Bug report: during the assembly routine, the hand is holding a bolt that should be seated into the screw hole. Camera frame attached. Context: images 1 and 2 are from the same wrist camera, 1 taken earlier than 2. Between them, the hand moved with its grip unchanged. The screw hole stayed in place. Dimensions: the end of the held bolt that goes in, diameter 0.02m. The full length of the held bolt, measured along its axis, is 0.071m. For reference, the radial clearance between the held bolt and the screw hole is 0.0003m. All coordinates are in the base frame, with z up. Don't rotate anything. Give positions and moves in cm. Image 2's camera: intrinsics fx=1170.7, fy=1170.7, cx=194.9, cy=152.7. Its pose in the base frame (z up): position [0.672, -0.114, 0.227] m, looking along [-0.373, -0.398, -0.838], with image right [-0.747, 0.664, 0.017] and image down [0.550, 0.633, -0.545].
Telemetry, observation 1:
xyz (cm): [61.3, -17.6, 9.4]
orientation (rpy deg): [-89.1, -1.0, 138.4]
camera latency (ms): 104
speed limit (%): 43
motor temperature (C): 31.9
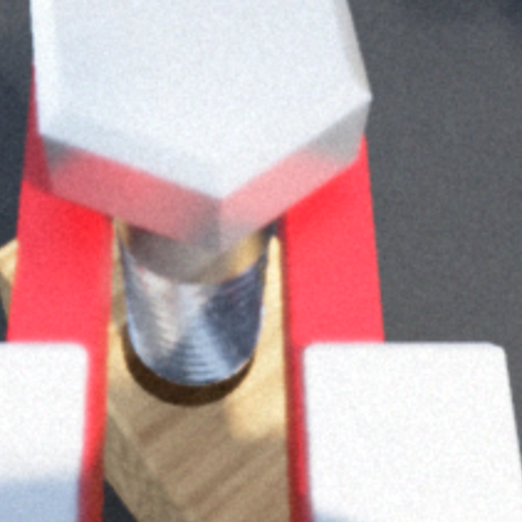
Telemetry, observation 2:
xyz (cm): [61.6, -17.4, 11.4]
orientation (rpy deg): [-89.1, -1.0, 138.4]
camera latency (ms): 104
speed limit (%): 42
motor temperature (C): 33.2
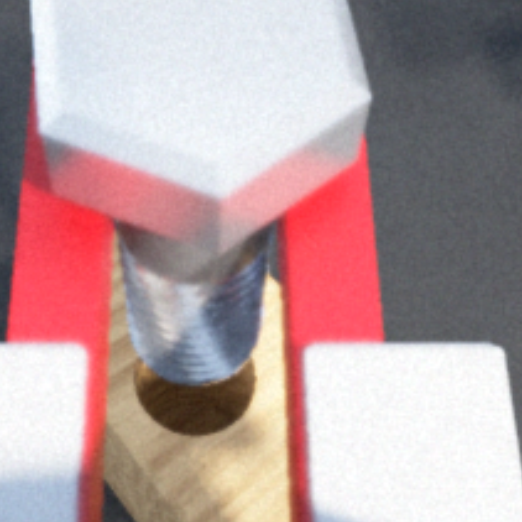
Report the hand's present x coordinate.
61.6 cm
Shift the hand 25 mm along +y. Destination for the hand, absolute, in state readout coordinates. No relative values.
[61.6, -14.9, 11.4]
